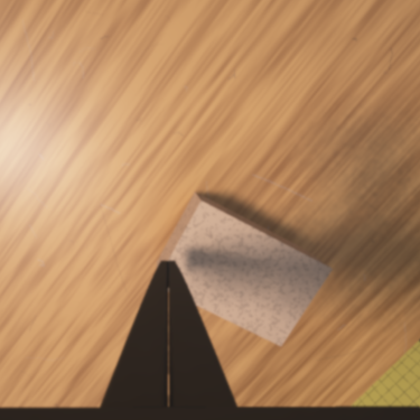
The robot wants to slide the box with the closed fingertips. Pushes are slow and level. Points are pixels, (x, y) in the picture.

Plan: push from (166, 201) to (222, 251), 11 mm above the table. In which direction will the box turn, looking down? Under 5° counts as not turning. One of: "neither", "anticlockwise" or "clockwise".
neither
